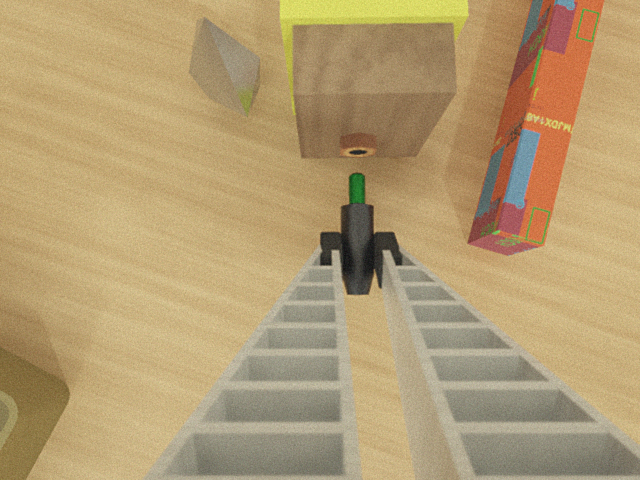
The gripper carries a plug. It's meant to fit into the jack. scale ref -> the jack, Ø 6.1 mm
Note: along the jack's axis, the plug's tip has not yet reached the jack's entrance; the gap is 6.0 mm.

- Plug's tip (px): (356, 174)
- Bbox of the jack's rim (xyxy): [348, 149, 367, 154]
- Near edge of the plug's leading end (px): (356, 172)
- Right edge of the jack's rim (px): (367, 151)
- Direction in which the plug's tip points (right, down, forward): [0.00, -0.99, 0.13]
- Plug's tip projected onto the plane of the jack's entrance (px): (356, 156)
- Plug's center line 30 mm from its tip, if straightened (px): (359, 264)
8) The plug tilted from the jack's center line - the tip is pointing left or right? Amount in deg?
Right, 0.8°
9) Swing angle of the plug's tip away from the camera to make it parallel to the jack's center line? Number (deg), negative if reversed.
0.0
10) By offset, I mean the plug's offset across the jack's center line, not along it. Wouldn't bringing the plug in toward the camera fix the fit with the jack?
Yes
